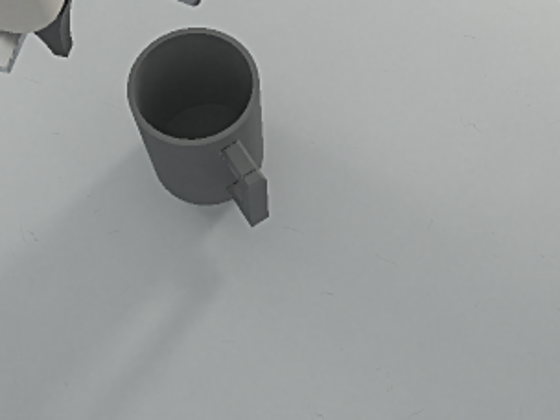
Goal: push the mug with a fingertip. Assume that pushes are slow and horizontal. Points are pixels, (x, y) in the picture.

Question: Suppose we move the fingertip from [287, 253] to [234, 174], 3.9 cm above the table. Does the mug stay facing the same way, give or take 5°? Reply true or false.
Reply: true
